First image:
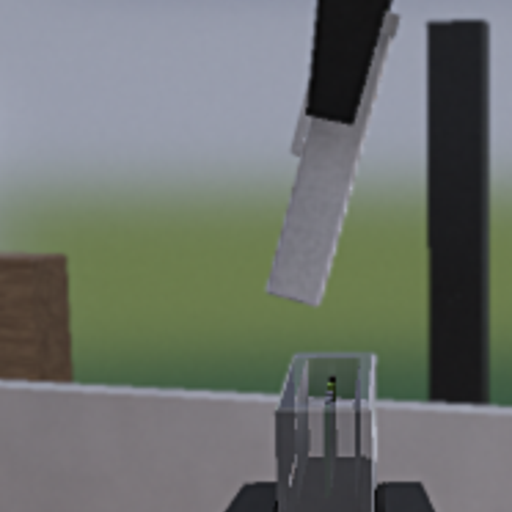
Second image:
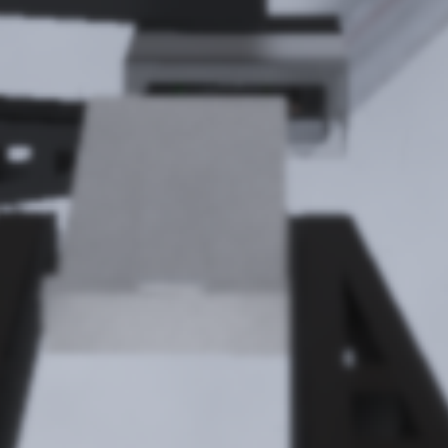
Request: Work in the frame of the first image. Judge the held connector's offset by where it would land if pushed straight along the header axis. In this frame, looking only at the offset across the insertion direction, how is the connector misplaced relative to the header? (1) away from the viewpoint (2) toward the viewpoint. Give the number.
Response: 2

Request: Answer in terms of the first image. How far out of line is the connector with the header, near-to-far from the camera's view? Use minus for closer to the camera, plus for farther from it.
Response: -4.0 mm

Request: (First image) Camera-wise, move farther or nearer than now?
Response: Farther

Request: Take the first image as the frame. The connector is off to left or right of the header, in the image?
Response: Left

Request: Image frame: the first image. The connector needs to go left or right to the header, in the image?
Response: Right

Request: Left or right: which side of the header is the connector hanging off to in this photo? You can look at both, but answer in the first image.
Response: left

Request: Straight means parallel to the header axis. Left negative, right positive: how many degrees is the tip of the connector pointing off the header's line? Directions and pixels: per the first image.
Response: -16.0°

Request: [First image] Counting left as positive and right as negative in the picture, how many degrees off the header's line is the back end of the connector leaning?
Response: -16.0°

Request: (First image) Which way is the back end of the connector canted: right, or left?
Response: It's canted right.
